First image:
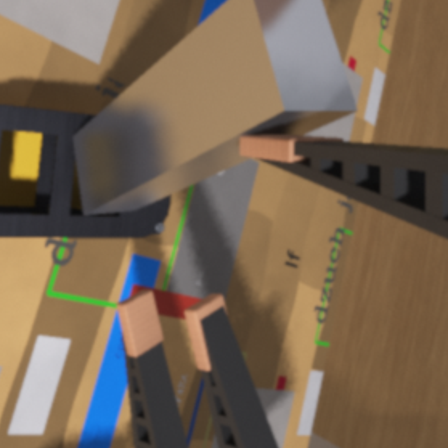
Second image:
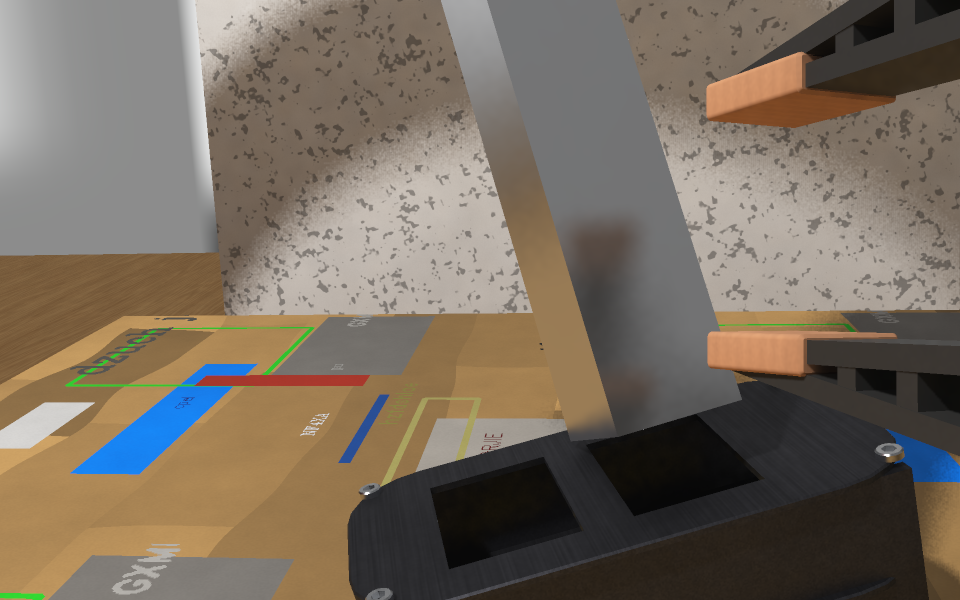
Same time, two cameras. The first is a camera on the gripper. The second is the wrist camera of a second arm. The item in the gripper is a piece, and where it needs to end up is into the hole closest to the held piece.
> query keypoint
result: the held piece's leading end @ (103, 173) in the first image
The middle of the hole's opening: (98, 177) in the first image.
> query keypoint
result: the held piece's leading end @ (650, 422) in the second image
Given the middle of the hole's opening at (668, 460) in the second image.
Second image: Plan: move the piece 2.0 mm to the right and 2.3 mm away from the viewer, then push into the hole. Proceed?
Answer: No. That move goes the wrong way. Tilt the piece's tail end 6° to the right and 21° toward the viewer, pivoting on its leading end. Twist it 6° clockwise, as seen from its tail end. Move the piece 2.0 mm to the right and 2.3 mm toward the viewer. Then guide it straight in.
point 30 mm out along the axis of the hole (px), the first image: (128, 186)
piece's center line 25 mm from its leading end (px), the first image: (128, 157)
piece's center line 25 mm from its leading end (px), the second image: (613, 302)
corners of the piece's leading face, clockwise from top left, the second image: (570, 441), (676, 409), (742, 399), (618, 436)
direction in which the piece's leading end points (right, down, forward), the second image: [0.28, 0.95, -0.11]
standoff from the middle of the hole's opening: 7.8 mm
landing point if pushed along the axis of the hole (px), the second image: (657, 457)
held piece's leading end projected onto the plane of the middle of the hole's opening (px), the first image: (96, 171)
